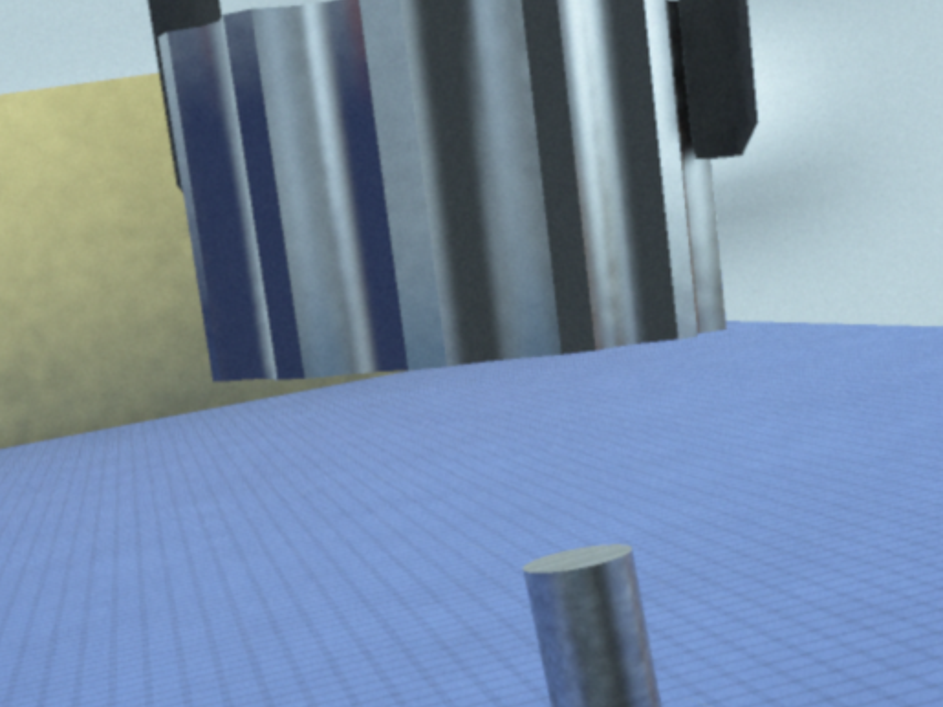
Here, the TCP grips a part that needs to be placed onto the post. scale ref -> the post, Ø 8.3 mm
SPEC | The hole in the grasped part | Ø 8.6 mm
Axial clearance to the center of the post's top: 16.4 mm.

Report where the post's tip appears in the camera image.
[577, 558]
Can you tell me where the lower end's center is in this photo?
[473, 352]
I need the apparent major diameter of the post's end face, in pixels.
111 px
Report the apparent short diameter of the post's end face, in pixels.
20 px
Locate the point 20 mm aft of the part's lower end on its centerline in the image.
[435, 49]
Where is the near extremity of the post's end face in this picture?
[580, 567]
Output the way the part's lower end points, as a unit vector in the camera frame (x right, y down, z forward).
[0.09, 0.97, 0.22]
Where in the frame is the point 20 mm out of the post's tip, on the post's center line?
[524, 287]
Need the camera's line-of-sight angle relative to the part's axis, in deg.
87.7°
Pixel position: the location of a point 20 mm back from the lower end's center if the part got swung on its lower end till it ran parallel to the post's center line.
[411, 51]
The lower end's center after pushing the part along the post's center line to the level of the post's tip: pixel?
[520, 581]
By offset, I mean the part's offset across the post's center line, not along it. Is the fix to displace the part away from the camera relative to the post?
Yes
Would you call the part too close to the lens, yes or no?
Yes
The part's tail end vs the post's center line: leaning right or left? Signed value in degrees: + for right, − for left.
4.5
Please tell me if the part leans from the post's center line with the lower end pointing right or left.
Left
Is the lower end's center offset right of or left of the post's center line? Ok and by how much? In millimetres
Left, 4 mm
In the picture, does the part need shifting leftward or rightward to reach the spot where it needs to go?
It needs shifting rightward.
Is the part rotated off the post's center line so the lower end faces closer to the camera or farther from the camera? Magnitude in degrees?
Closer, 1.0°
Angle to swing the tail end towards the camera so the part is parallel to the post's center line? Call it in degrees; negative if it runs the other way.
1.0
